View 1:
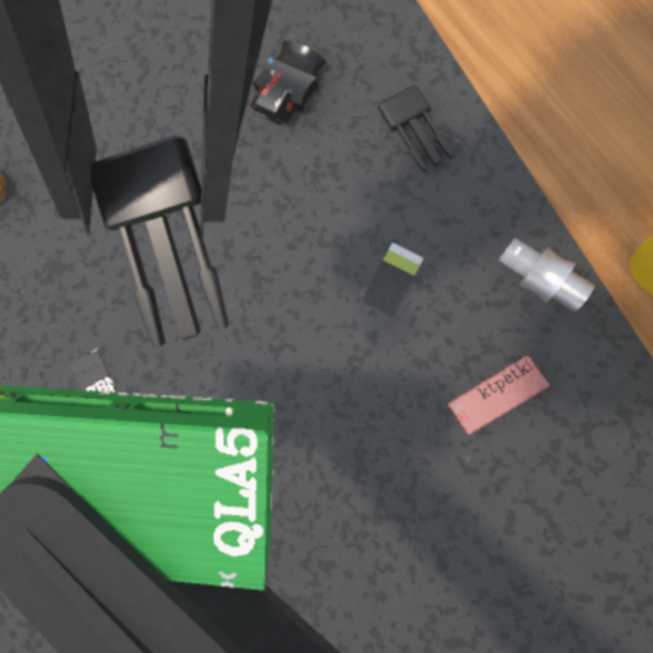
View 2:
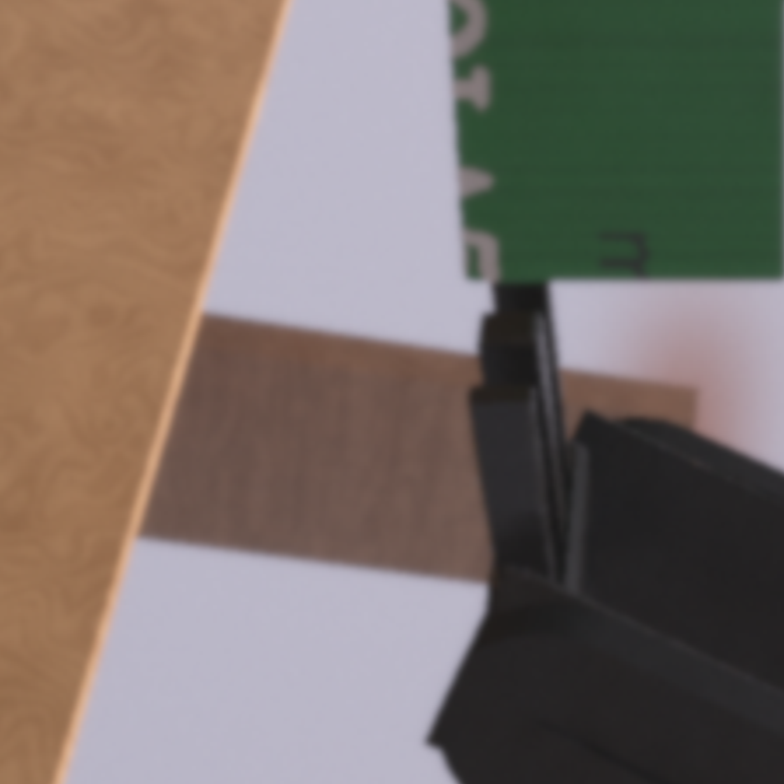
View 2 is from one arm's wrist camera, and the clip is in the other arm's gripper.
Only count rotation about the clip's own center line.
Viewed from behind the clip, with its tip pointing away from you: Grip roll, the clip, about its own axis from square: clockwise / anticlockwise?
Clockwise
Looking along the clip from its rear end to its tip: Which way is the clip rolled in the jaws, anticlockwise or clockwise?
Clockwise
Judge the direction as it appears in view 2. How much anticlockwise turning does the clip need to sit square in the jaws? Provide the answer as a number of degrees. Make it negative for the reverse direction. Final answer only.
-11
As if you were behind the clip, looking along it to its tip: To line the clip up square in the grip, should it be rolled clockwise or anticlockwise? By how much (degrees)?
Anticlockwise, 11°
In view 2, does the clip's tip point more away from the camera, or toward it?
Toward
